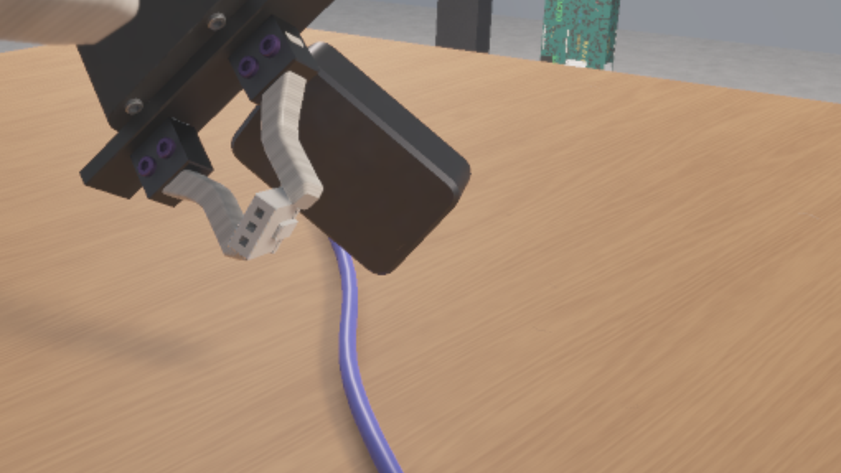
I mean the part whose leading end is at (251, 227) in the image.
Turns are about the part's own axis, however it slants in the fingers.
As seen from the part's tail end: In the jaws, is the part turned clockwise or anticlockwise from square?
clockwise
